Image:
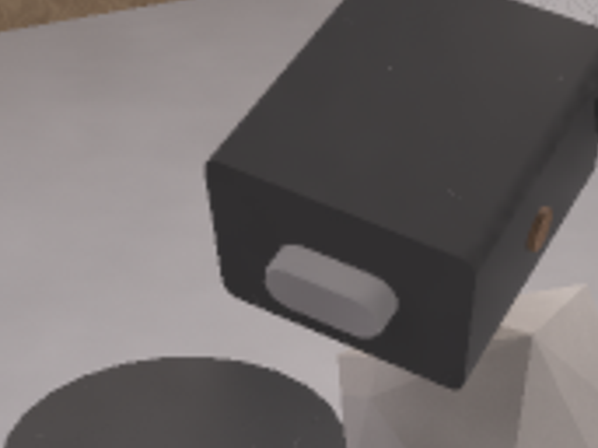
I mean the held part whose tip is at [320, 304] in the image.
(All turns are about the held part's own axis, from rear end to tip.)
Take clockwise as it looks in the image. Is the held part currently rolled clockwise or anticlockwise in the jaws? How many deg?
13° clockwise
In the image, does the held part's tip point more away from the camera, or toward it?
Toward
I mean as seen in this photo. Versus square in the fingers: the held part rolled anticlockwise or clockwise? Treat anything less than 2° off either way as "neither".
Clockwise
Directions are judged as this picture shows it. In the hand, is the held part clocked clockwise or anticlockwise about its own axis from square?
Clockwise
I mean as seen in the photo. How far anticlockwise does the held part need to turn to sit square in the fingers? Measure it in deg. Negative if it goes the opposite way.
13
